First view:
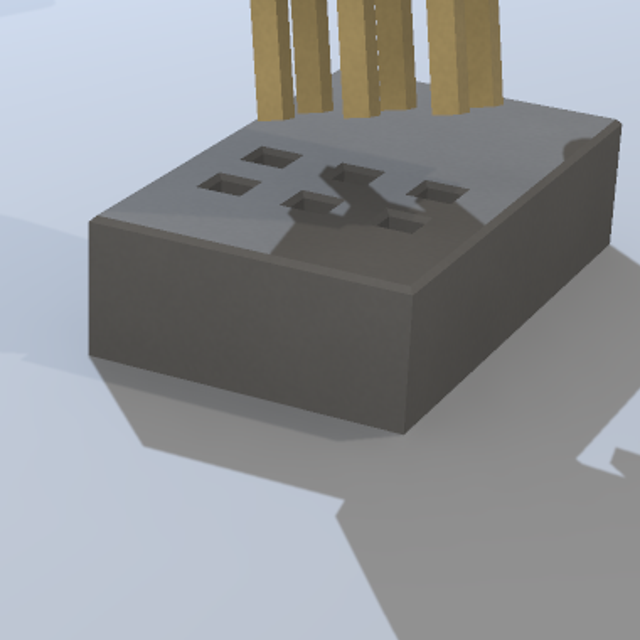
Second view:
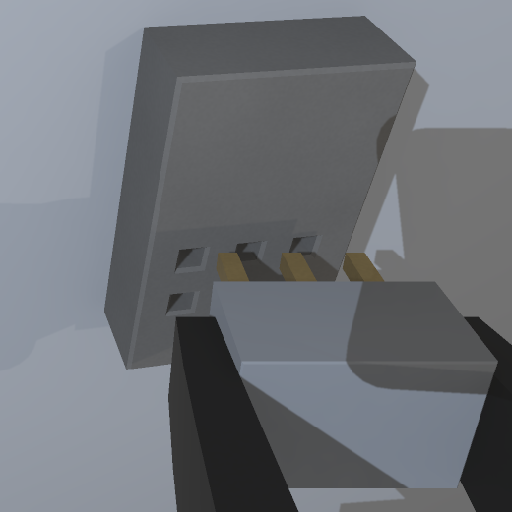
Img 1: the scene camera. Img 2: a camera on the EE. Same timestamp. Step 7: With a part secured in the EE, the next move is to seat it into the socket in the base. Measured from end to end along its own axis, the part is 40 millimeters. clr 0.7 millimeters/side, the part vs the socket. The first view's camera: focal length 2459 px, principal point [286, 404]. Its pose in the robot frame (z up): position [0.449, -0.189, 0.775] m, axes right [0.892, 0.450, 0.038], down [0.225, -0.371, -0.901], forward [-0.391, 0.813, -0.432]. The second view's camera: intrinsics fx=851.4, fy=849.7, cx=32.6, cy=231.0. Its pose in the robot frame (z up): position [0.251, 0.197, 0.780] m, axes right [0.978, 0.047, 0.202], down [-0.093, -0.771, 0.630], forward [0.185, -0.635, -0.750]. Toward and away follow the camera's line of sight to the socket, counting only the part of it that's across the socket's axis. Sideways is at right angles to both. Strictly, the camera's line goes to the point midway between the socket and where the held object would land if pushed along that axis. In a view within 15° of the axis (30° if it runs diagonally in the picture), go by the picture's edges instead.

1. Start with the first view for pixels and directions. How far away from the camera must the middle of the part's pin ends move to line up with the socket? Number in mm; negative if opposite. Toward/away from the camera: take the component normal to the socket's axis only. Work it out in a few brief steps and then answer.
The first view: leading end at [381, 113], socket at [333, 188]
The second view: leading end at [285, 287], socket at [242, 276]
Let g be the gap along the axis, d the offset away from the first view's camera, and s the offset to the right in the first view
s ≈ 5.5 mm
In the first view it looks 9.9 mm out along the axis: 0.94 g + 0.35 d = 9.9
In the second view it looks 5.7 mm out along the axis: 0.76 g - 0.64 d + 0.09 s = 5.7
Solving: g = 9.4 mm, d = 3.0 mm
Answer: -3.0

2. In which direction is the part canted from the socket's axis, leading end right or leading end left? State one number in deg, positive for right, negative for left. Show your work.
Leading end at [381, 113]
10 mm back along its center line: [376, 34]
If it were straight, that would be at [385, 37]
The difference has a component of 8.7 px left
At about 7.88 px/mm, that's 8.7 / 7.88 = 1.1 mm
Its tail end leans asin(1.1 / 10) = 6° that way, so its leading end points right
Answer: +6

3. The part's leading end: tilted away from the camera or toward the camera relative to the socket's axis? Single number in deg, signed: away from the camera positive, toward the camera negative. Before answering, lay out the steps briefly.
If it were straight, the part would be seen about 71° from end-on
It's seen about 86° from end-on
Its tail end leans 86 - 71 = 15° away from the camera, so its leading end points toward the camera
Answer: -15

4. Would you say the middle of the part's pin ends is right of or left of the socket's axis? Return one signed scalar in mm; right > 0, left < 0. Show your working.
Leading end at [381, 113], socket at [333, 188]
Gap along the axis ≈ 9.4 mm
Pushed straight in, it lands at [377, 181]
Its miss has a component of 42.9 px right
Scale that way ≈ 7.74 px/mm
Offset = 42.9 / 7.74 = 5.5 mm
Answer: +5.5

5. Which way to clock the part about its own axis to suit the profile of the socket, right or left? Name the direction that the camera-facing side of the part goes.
Left

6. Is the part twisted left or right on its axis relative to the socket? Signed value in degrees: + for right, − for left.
+2

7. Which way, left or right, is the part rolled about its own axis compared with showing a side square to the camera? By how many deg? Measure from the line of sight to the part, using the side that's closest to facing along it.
Left, 23°
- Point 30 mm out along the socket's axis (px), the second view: [308, 389]
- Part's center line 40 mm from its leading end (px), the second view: [354, 428]
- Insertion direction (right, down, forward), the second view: [-0.20, -0.63, 0.75]
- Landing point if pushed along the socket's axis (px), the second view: [265, 255]

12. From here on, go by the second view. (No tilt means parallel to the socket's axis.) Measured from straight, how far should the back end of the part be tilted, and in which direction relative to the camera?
16°, away from the camera
